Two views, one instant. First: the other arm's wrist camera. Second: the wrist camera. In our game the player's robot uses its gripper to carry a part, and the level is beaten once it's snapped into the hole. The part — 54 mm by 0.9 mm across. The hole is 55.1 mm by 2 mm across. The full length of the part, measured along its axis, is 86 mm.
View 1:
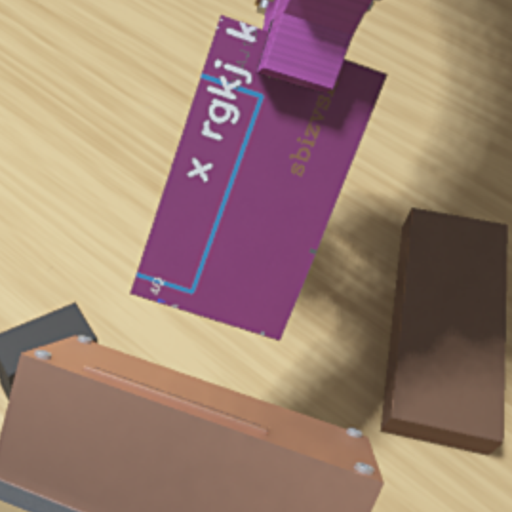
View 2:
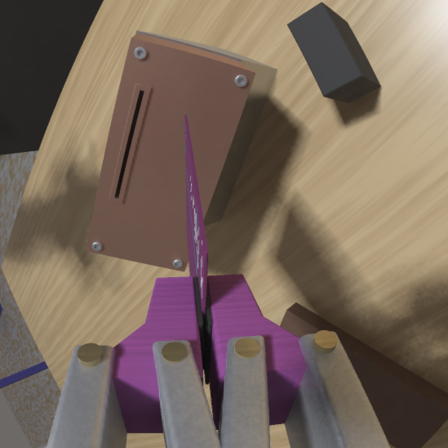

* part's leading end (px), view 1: (205, 317)
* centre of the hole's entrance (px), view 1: (175, 395)
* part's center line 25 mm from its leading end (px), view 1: (232, 244)
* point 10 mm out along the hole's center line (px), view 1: (185, 365)
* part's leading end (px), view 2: (186, 177)
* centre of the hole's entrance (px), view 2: (128, 147)
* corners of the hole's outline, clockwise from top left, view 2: (139, 90), (144, 91), (118, 198), (114, 197)
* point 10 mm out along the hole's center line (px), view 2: (126, 155)
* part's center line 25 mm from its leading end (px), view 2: (189, 208)
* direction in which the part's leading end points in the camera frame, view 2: [-0.01, -0.54, 0.84]
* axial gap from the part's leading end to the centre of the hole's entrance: 22.6 mm
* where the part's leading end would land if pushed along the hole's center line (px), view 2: (184, 157)
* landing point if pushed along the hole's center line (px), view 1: (184, 380)

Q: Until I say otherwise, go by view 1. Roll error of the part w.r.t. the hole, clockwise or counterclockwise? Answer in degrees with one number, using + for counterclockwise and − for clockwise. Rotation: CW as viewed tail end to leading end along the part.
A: 17

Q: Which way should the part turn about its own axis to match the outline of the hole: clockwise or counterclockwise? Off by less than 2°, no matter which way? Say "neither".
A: clockwise

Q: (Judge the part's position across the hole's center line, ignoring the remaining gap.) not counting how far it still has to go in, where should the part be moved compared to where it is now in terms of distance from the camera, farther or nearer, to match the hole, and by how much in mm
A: nearer, 26.6 mm

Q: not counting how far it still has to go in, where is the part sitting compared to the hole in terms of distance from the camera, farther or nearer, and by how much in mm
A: farther, 26.6 mm

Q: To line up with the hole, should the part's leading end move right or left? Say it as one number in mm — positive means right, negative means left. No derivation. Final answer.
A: -1.1

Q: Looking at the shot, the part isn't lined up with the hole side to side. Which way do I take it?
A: Left
